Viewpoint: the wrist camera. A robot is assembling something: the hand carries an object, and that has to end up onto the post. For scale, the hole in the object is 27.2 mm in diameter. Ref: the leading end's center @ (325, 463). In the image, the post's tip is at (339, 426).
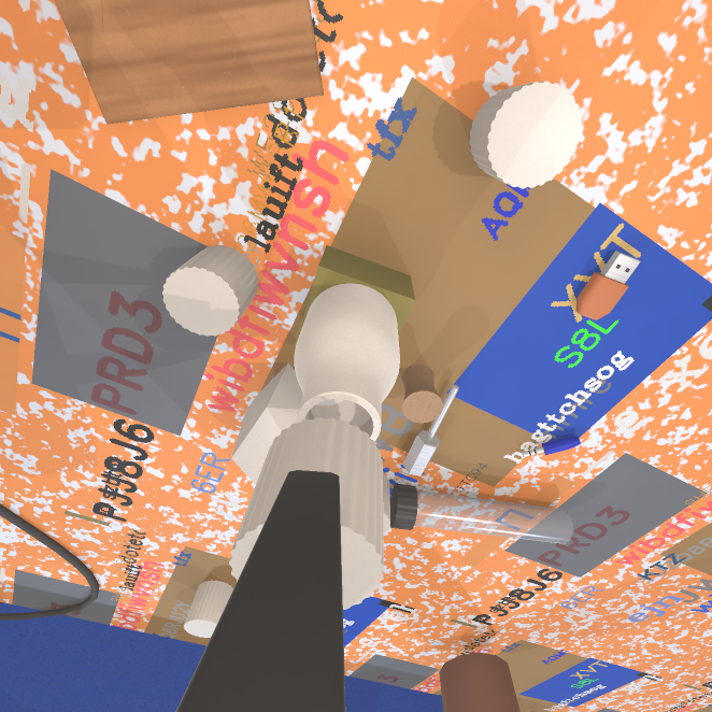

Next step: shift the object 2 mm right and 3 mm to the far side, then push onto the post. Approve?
Not yet. That move goes the wrong way. Tilt the object's back end 4 degrees to the far side, pivoting on its leading end. Shift the object 2 mm right and 3 mm to the near side. Then slide it straight on.
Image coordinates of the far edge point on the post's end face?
(334, 454)
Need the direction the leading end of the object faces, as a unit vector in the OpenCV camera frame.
[-0.01, -0.48, 0.88]
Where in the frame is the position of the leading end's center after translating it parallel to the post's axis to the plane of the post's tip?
(330, 433)
